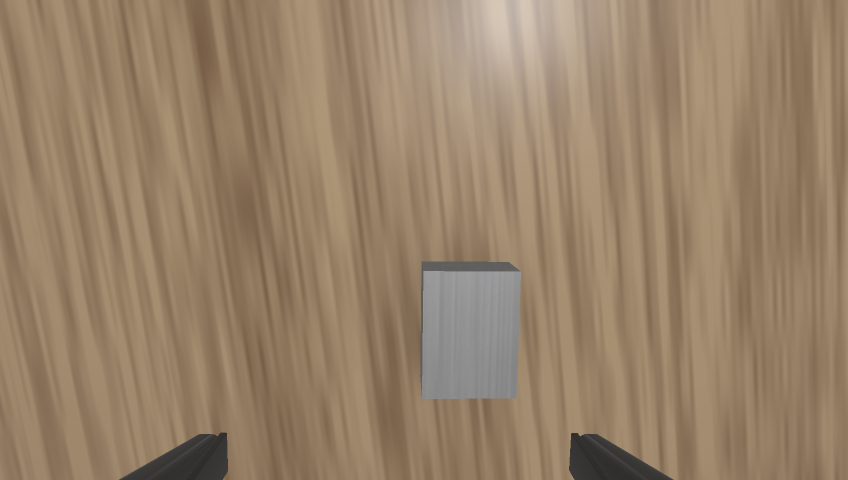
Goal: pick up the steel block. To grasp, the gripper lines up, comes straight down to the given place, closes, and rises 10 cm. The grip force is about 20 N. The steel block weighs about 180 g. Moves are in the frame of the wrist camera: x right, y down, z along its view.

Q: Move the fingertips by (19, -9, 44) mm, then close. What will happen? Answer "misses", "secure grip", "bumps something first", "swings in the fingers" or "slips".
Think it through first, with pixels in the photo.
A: Open fingertips: (337, 368) and (587, 369)
Their height above the table: 8 mm
Way in: clear.
The fingers overlap it by 10 mm from their tips.
Width at the pads: 29 mm
Once gripped, the pads press on it head-on.
Weight: about 180 g
Center of mass: (467, 327), 15 mm horizontally from the middle of where it's gripped
The pads can hold that.
Answer: secure grip
